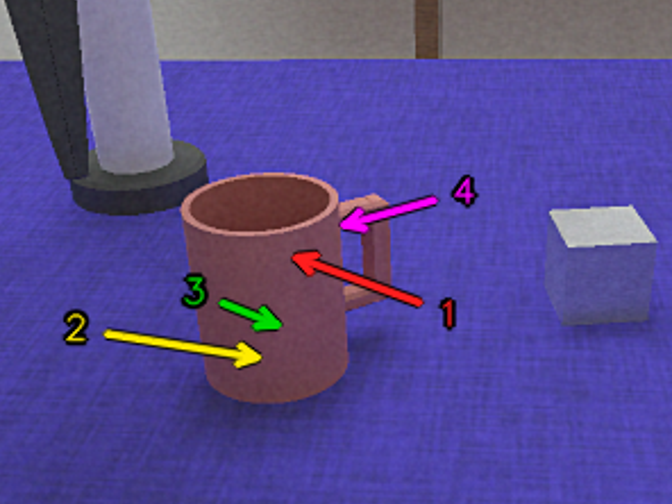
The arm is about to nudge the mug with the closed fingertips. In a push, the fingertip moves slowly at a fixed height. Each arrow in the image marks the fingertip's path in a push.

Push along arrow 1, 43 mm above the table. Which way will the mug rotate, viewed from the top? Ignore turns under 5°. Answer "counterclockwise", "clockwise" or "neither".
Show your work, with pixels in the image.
The push goes from (418, 302) to (296, 257).
In the image, it goes mostly left.
The center of mass is at (282, 293). Projected to the push's height, it's at (281, 279).
The push's line passes above the center of mass.
Pushing left, above the center of mass, turns it counterclockwise.
Answer: counterclockwise
